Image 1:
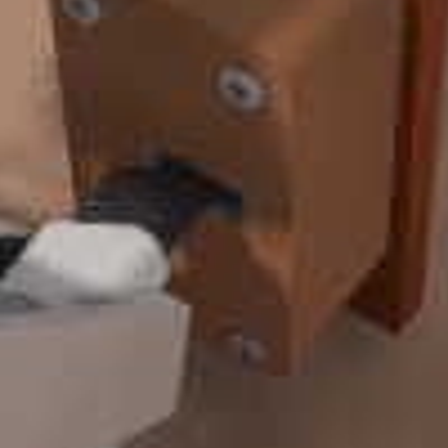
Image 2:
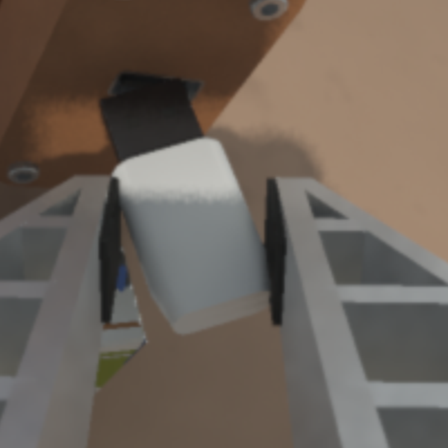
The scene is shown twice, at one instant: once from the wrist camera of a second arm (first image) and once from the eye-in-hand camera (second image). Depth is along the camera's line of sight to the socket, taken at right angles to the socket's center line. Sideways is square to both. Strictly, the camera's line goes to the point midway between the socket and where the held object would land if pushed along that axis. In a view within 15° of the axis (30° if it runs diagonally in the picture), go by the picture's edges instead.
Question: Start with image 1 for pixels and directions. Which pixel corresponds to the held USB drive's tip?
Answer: x=161, y=182
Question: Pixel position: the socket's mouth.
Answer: x=196, y=183
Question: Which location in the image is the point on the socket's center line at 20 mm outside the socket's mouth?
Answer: x=89, y=305
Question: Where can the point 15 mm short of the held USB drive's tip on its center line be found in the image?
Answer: x=94, y=267
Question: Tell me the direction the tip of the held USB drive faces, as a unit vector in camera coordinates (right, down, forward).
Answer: [0.44, -0.71, 0.55]
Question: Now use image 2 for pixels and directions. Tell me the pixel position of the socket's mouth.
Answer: x=156, y=87
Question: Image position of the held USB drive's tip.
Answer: x=140, y=96
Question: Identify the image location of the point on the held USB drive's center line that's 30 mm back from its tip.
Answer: x=208, y=273
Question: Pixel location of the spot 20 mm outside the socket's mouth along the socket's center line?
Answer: x=176, y=208
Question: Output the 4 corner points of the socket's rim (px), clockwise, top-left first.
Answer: x=122, y=72, x=202, y=82, x=188, y=102, x=109, y=93
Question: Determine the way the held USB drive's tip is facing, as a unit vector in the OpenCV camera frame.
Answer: [-0.30, -0.83, 0.47]
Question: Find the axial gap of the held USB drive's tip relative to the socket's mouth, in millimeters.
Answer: 2.4 mm
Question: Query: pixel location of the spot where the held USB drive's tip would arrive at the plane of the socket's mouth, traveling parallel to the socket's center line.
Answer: x=138, y=82
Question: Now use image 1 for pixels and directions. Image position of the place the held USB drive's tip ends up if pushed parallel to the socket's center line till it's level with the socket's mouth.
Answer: x=173, y=168
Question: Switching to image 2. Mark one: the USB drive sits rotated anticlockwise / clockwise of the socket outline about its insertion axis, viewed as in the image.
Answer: anticlockwise
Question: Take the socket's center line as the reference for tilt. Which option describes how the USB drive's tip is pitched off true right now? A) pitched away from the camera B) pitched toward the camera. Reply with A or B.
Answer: A
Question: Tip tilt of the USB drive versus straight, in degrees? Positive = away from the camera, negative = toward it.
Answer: +4°
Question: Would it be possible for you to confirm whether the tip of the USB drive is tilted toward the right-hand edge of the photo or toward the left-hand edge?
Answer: It is tilted toward the left-hand edge.
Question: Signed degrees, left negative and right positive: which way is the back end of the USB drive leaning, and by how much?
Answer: +10°
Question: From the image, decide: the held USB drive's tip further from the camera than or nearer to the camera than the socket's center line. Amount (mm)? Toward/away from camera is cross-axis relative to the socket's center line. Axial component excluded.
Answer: nearer, 1.9 mm
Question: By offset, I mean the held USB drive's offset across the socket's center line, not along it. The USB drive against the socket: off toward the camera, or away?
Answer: toward the camera
